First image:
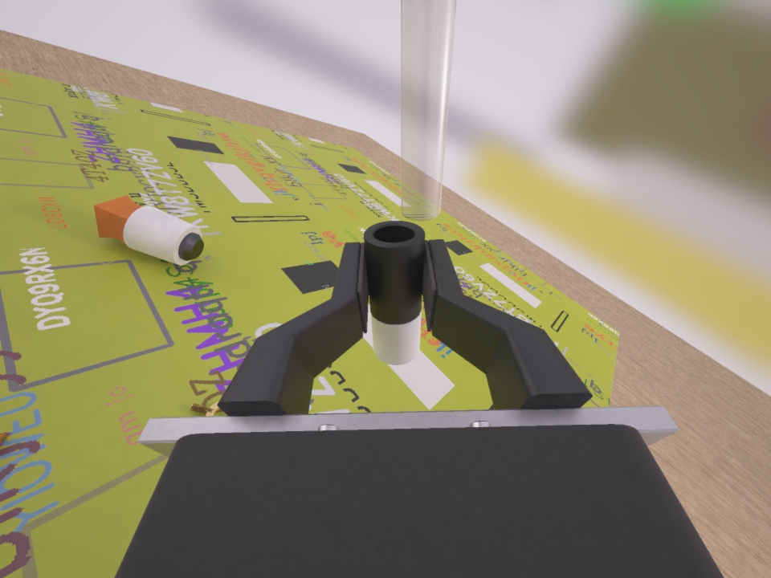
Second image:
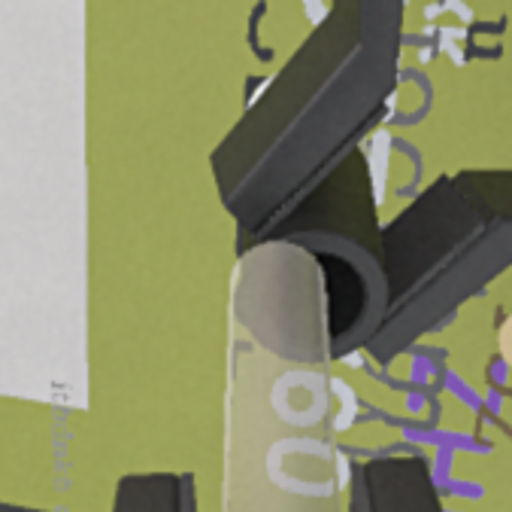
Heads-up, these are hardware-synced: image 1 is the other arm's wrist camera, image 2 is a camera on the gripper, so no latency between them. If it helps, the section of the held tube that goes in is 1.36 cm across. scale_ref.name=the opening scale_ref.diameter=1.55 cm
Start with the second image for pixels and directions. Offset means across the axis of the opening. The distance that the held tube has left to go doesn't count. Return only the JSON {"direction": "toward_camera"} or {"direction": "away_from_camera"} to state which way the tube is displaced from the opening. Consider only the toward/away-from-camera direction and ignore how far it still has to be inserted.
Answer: {"direction": "toward_camera"}
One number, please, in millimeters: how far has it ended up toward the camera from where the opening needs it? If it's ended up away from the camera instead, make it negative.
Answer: +7.7 mm
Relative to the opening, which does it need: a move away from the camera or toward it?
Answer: away
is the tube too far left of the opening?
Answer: yes
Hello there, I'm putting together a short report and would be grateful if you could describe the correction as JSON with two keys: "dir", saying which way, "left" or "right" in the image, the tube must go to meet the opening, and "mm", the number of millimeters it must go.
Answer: {"dir": "right", "mm": 5.5}
